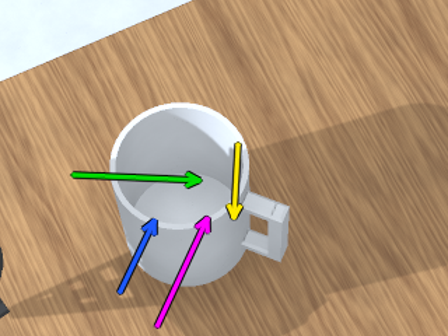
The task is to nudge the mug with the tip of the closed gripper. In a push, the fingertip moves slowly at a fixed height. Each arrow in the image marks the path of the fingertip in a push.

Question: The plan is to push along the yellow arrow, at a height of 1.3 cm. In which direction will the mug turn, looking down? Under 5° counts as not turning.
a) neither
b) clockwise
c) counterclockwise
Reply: b
